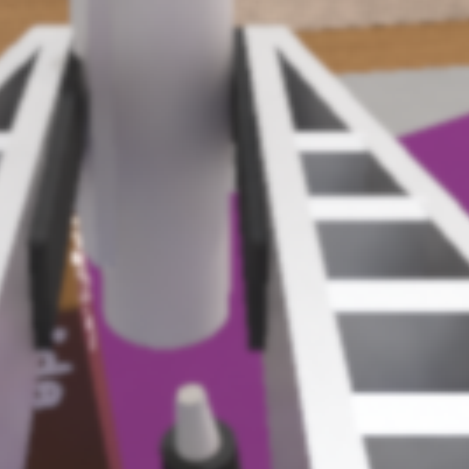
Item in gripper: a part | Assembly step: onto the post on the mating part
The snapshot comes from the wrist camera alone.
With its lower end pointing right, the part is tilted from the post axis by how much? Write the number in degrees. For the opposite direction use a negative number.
-7
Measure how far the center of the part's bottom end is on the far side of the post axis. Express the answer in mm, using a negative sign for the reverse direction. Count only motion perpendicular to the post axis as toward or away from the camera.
1.2
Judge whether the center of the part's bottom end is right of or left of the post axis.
Left
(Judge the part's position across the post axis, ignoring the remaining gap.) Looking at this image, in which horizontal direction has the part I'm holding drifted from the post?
To the left.
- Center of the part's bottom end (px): [165, 308]
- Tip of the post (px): [190, 394]
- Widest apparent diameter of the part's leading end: 124 px
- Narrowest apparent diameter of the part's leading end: 78 px
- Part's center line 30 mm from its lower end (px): [164, 74]
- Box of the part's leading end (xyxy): [103, 272, 227, 349]
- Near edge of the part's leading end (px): [171, 349]
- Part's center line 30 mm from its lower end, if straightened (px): [130, 77]
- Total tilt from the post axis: 7°
